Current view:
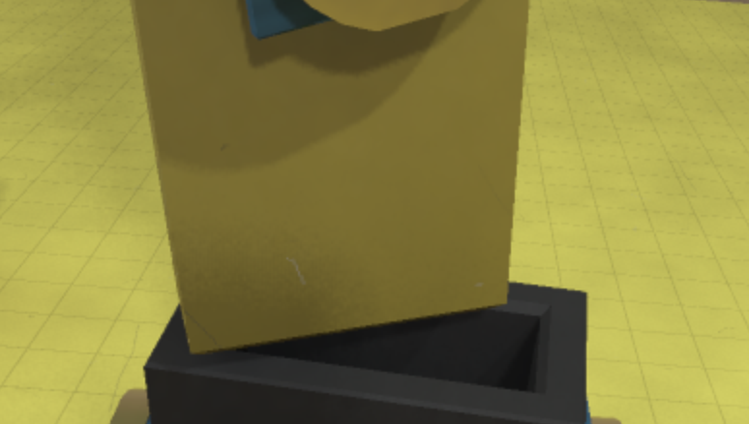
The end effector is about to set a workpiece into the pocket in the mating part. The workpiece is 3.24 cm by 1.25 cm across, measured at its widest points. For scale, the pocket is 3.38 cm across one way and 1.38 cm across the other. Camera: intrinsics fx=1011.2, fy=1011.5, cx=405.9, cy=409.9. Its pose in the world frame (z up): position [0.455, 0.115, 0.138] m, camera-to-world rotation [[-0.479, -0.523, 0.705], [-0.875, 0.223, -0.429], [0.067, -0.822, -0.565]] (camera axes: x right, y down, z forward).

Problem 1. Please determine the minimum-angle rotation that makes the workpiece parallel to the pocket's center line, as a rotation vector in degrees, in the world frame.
[2, -4, 0]

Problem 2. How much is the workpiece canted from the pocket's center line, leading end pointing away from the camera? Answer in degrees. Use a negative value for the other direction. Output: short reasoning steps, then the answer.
If it were straight, the workpiece would be seen about 55° from end-on
It's seen about 58° from end-on
Its tail end leans 58 - 55 = 3° away from the camera, so its leading end points toward the camera
Answer: -3

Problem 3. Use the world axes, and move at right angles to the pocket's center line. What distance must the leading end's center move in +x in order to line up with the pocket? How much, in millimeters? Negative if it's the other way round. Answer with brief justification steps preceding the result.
Move right ≈ 4.4 mm, along [-0.47, -0.88, 0.00]
Move away from the camera ≈ -0.2 mm, along [0.88, -0.46, 0.11]
x: 4.4 × -0.47 + -0.2 × 0.88 = -2.2 mm
Answer: -2.2

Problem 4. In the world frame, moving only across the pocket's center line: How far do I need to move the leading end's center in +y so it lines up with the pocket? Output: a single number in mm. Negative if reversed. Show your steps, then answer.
Move right ≈ 4.4 mm, along [-0.47, -0.88, 0.00]
Move away from the camera ≈ -0.2 mm, along [0.88, -0.46, 0.11]
y: 4.4 × -0.88 + -0.2 × -0.46 = -3.8 mm
Answer: -3.8

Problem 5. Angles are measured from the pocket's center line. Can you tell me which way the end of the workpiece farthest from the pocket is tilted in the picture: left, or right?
Left

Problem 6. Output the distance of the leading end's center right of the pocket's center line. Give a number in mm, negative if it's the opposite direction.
-4.4

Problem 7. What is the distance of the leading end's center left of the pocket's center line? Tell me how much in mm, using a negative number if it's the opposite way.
4.4

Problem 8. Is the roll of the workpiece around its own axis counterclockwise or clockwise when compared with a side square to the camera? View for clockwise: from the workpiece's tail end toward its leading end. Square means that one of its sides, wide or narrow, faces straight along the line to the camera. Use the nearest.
Counterclockwise

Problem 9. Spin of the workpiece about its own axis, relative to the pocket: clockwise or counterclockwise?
Counterclockwise

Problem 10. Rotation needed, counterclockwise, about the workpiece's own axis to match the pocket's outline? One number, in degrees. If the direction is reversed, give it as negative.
-24

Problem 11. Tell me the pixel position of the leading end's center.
(340, 303)

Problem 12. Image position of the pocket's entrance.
(381, 324)

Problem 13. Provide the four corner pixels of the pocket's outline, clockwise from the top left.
(243, 268), (541, 308), (536, 386), (207, 340)

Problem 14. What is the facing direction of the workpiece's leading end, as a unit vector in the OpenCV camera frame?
[0.00, 0.78, 0.62]

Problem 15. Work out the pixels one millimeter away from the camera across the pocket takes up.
5.5

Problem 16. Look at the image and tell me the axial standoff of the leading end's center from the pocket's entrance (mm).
2.3 mm

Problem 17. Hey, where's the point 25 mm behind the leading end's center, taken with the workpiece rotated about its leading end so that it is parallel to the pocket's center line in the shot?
(346, 71)

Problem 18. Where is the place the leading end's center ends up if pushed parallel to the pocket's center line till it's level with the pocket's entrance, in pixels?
(339, 321)

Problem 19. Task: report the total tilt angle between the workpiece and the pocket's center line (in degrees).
4°
